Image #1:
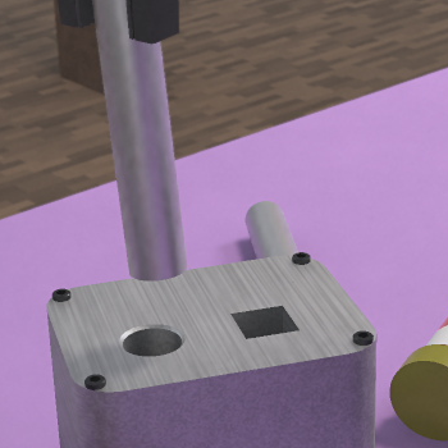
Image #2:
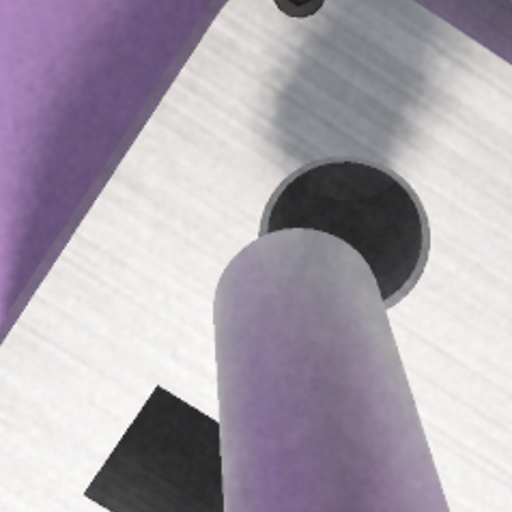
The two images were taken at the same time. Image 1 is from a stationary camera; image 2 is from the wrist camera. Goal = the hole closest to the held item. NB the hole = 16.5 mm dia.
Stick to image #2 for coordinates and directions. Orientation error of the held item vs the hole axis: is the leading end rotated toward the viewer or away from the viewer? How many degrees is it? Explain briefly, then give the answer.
If it were straight, the held item would be seen about 19° from end-on
It's seen about 19° from end-on
Its tail end leans 19 - 19 = 0°
=> 0 deg
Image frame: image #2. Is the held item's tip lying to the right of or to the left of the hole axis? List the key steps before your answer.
Leading end at (297, 308), hole at (344, 239)
Gap along the axis ≈ 23.2 mm
Pushed straight in, it lands at (305, 237)
Its miss has a component of 39.1 px to the left
Scale that way ≈ 9.48 px/mm
Offset = 39.1 / 9.48 = 4.1 mm
=> Left
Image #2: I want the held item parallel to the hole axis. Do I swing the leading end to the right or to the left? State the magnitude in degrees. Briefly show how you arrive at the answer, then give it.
Leading end at (297, 308)
30 mm back along its center line: (320, 433)
If it were straight, that would be at (282, 431)
The difference has a component of 37.8 px to the right
At about 12.69 px/mm, that's 37.8 / 12.69 = 3.0 mm
Its tail end leans asin(3.0 / 30) = 6° that way, so its leading end points to the left
=> 6 deg right
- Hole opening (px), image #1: (152, 340)
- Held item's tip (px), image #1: (158, 269)
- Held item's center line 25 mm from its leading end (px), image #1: (147, 181)
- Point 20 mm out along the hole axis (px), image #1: (148, 275)
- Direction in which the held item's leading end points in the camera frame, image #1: [0.13, 0.93, 0.36]
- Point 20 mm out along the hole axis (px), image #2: (341, 299)
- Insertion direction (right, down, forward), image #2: [0.00, -0.26, 0.97]
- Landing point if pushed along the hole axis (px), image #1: (162, 344)
